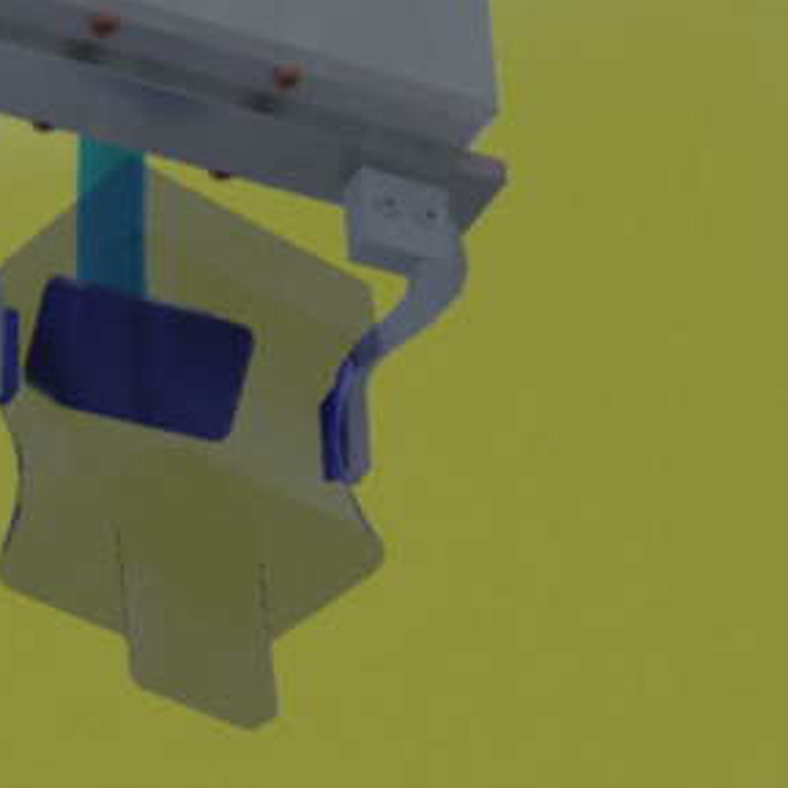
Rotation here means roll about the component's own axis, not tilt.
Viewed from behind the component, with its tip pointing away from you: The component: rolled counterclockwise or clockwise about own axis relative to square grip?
counterclockwise
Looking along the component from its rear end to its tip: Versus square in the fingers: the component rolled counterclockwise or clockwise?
counterclockwise
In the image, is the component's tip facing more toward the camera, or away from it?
toward
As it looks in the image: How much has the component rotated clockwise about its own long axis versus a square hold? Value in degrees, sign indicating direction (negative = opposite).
+17.7
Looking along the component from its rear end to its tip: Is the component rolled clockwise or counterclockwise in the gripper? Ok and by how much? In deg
counterclockwise, 17.7 degrees
